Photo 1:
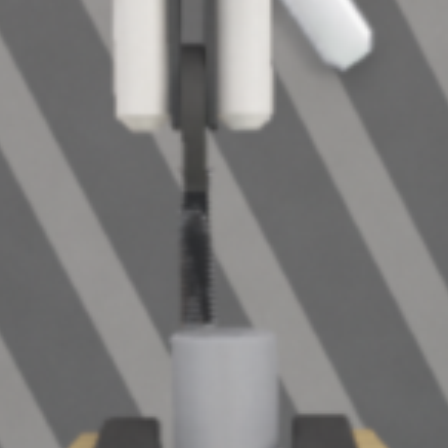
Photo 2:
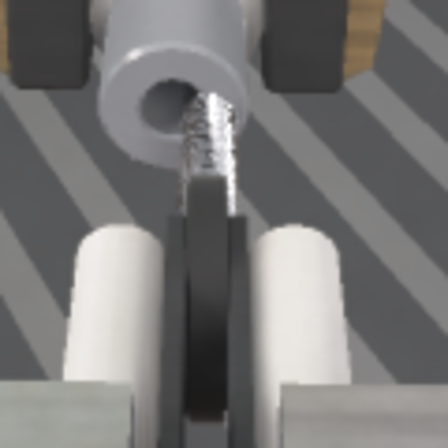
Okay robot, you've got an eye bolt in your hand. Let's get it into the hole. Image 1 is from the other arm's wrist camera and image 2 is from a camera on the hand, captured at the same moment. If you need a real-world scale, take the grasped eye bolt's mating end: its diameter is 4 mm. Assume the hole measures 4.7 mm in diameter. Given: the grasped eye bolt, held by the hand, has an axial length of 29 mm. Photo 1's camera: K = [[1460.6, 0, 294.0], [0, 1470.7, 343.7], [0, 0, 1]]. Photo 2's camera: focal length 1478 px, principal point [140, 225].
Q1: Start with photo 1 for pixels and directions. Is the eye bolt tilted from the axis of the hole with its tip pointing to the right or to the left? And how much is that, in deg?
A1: 0°
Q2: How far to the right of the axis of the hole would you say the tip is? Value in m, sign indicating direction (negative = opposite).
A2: -0.0026
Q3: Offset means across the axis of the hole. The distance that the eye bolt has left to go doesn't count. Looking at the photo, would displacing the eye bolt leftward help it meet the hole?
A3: No
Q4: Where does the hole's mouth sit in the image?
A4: [223, 333]
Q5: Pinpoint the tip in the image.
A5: [198, 325]
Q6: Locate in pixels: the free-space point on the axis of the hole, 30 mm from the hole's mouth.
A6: [217, 37]
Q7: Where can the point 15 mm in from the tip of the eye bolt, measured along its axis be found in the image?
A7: [195, 178]
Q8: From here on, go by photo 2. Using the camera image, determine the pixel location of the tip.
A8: [208, 116]
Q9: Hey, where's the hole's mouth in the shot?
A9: [173, 110]
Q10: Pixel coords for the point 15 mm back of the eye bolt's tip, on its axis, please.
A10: [207, 239]
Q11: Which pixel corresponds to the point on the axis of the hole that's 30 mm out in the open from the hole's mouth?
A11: [161, 393]
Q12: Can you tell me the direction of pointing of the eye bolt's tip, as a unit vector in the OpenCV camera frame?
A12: [0.04, -0.59, 0.81]
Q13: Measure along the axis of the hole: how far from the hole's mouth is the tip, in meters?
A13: 0.0008 m
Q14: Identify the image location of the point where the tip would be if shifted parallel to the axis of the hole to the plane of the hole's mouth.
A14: [208, 110]
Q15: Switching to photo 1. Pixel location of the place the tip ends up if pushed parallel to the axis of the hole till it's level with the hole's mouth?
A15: [198, 333]
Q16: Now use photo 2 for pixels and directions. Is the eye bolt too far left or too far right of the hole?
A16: right
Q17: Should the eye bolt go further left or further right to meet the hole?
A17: left
